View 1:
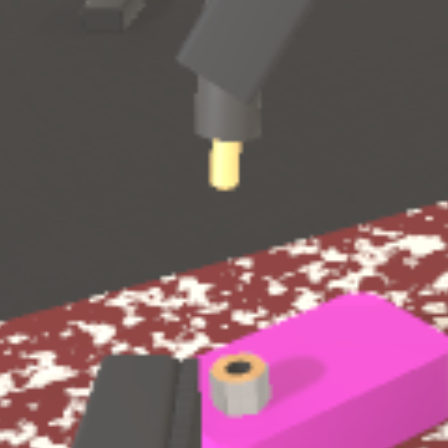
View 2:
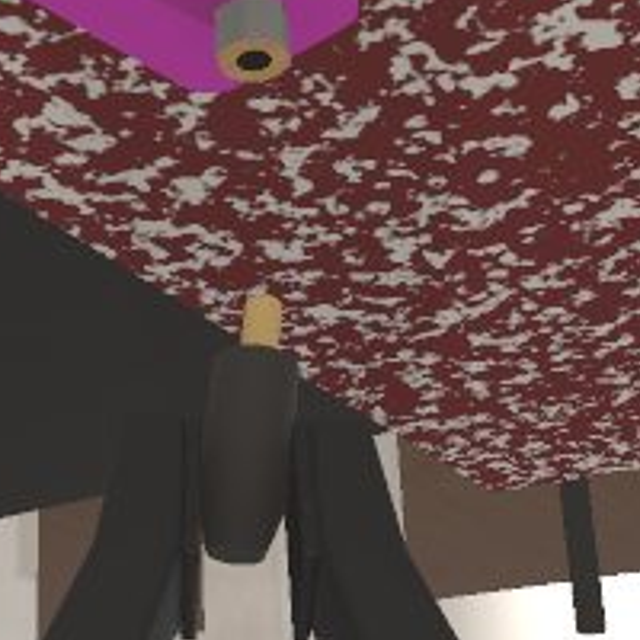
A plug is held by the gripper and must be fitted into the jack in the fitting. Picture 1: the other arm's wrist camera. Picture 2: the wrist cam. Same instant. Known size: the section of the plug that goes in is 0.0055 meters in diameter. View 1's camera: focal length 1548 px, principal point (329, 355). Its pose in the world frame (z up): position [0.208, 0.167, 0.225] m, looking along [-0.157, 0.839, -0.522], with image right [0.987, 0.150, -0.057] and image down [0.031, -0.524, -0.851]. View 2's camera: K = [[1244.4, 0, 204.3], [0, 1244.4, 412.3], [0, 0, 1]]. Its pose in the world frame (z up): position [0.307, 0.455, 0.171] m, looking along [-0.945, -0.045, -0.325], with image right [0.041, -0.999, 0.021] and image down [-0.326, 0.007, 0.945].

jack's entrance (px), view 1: (238, 368)
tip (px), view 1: (223, 186)
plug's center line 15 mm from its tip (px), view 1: (228, 112)
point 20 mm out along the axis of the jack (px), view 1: (229, 285)
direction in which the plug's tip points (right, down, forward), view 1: [-0.08, 0.91, 0.41]
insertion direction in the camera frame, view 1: [0.06, 0.85, 0.52]
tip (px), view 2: (264, 300)
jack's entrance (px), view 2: (253, 60)
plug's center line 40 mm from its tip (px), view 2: (235, 553)
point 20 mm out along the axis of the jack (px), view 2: (258, 170)
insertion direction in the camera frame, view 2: [-0.02, -0.95, 0.33]
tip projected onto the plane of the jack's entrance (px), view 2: (254, 57)
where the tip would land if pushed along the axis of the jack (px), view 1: (242, 368)
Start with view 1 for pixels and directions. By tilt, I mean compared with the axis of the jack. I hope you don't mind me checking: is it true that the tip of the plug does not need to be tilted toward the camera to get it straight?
Yes
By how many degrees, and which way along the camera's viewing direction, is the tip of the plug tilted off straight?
6° toward the camera
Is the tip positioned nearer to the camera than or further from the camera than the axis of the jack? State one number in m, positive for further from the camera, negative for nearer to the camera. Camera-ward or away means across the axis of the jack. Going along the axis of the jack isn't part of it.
-0.0003
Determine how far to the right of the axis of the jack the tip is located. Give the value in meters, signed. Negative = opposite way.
0.0009
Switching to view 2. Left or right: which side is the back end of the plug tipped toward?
Left
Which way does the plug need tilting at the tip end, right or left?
Left
